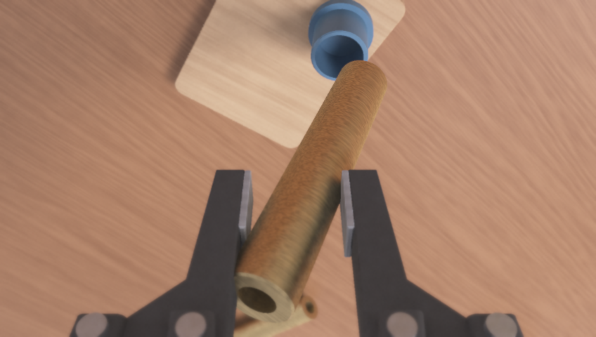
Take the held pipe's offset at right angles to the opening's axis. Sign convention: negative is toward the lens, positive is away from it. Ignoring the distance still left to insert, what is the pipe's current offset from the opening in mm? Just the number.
-3.6
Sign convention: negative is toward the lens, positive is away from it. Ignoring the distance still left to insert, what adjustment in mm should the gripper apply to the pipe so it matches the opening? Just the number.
3.6
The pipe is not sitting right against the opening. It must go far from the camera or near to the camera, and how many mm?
Far from the camera, by 3.6 mm.
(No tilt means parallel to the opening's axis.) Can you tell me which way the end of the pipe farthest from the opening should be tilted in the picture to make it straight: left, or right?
Right
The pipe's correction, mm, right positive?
-7.3 mm
